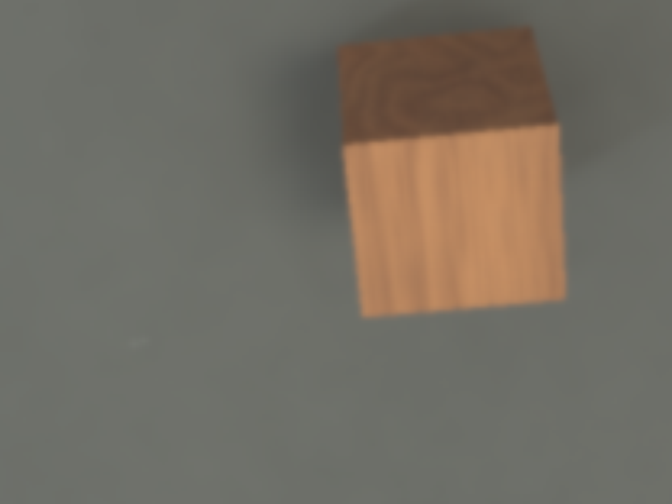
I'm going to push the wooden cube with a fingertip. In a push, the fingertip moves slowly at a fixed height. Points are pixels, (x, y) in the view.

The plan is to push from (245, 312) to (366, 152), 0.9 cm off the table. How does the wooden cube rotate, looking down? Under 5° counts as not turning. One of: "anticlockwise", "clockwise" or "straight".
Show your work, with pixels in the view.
In the view, it goes mostly up.
The center of mass is at (448, 168). Projected to the push's height, it's at (444, 145).
The push's line passes left of the center of mass.
Pushing up, left of the center of mass, turns it clockwise.
Answer: clockwise
